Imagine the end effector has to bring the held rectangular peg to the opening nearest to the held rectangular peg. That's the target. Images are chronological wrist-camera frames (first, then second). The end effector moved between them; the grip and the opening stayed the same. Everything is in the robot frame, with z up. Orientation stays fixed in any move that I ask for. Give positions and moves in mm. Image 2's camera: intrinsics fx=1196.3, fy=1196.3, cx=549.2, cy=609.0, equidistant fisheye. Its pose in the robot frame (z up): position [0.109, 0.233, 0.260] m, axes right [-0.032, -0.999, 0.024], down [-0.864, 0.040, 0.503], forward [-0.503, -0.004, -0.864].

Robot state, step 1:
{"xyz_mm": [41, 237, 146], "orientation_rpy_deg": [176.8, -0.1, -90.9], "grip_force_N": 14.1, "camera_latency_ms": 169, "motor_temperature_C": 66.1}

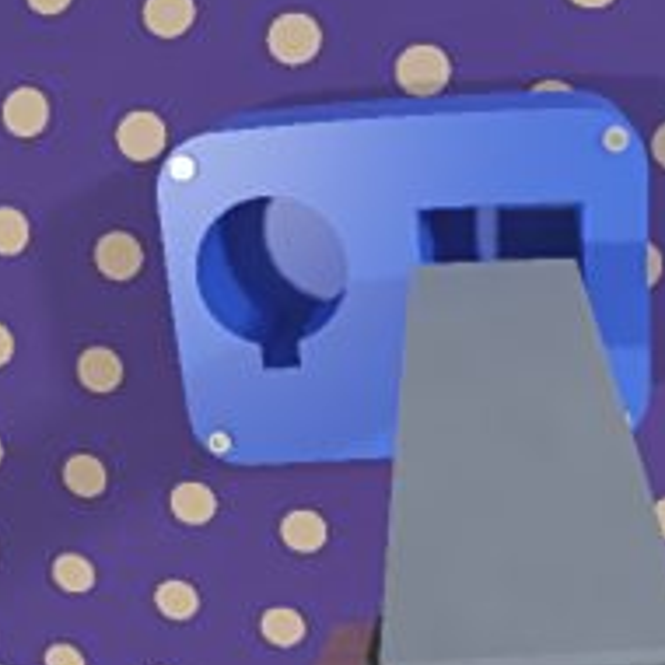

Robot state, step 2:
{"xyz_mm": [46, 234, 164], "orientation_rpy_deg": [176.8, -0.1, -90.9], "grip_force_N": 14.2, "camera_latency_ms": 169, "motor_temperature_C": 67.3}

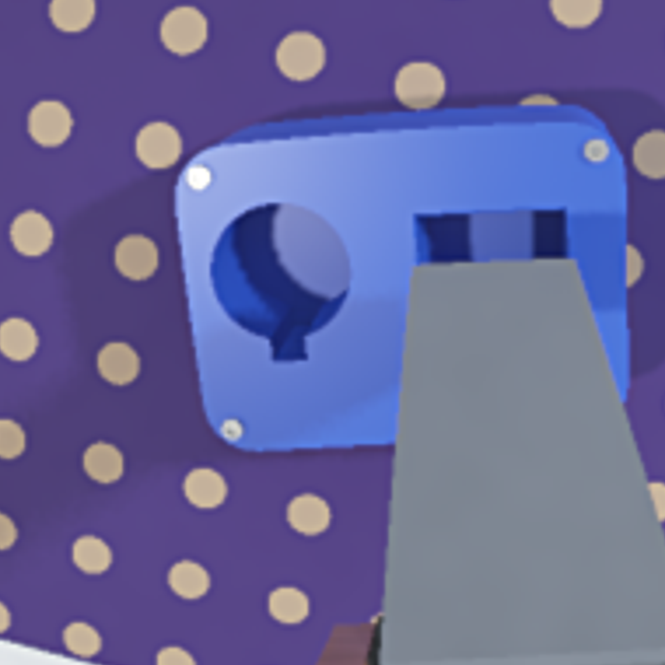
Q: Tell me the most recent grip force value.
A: 14.2 N
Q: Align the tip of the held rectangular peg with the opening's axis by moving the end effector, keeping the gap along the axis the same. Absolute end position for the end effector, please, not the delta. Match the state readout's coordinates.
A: [49, 235, 164]
